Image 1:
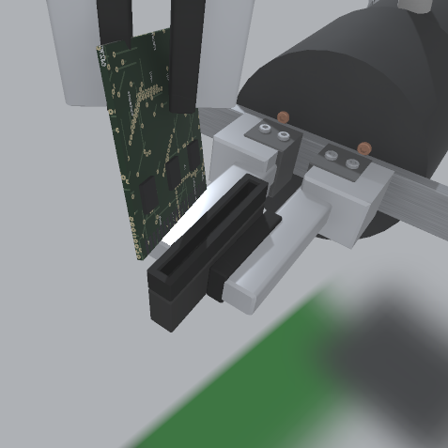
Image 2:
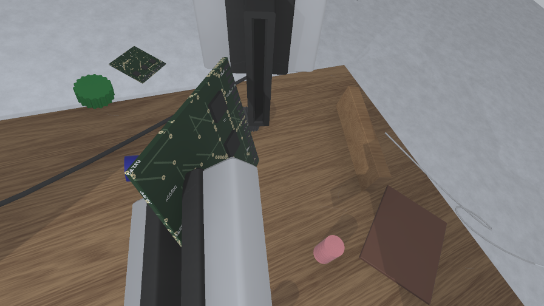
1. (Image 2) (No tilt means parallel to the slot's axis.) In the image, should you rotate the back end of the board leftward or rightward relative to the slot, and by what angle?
Rightward, 19°
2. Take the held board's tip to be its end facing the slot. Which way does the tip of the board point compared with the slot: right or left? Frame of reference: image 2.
Right
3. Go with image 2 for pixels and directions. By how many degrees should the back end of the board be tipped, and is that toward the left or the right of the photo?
19°, toward the right.
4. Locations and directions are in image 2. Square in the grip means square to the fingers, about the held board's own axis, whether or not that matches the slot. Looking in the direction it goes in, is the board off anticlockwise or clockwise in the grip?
clockwise
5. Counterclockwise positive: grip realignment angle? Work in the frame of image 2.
+26°
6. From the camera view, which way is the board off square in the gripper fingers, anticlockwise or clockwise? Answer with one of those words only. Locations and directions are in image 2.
clockwise
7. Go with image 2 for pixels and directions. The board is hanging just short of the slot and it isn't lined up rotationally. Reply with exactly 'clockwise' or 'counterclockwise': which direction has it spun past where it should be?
counterclockwise
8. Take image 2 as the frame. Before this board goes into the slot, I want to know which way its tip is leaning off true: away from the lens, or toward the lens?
Away from the lens
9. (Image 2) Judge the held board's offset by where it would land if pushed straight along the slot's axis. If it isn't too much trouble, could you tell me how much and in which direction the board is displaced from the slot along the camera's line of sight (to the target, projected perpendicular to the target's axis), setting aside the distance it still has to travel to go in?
10 mm away from the camera
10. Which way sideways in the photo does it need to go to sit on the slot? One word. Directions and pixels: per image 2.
right
